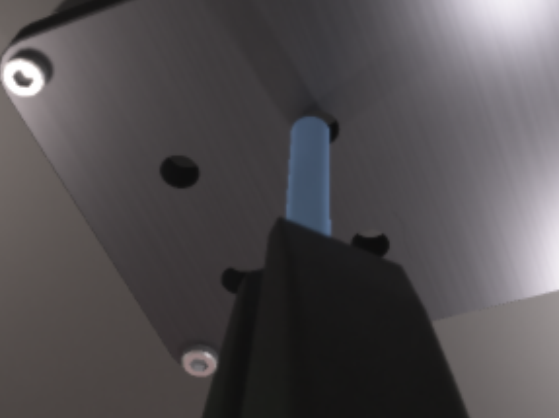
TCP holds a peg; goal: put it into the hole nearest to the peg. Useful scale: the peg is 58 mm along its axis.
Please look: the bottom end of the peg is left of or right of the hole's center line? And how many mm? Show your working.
Tip at (310, 132), hole at (318, 129)
Gap along the axis ≈ 2.1 mm
Pushed straight in, it lands at (311, 126)
Its miss has a component of 7.7 px left
Scale that way ≈ 6.21 px/mm
Offset = 7.7 / 6.21 = 1.2 mm
Answer: Left, 1.2 mm
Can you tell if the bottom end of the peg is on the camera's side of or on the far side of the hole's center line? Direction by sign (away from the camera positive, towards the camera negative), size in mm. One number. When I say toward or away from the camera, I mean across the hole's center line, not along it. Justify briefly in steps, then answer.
Tip at (310, 132), hole at (318, 129)
Gap along the axis ≈ 2.1 mm
Pushed straight in, it lands at (311, 126)
Its miss has a component of 2.2 px towards the camera
Scale that way ≈ 5.31 px/mm
Offset = 2.2 / 5.31 = 0.4 mm
Answer: -0.4
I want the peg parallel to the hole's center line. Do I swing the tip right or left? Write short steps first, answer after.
Tip at (310, 132)
20 mm back along its center line: (308, 206)
If it were straight, that would be at (303, 206)
The difference has a component of 4.5 px right
At about 7.14 px/mm, that's 4.5 / 7.14 = 0.6 mm
Its tail end leans asin(0.6 / 20) = 2° that way, so its tip points left
Answer: Right
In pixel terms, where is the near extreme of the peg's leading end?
(311, 116)
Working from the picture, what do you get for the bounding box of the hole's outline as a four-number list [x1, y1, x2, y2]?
[297, 110, 339, 146]
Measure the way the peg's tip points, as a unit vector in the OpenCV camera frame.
[0.03, -0.52, 0.86]
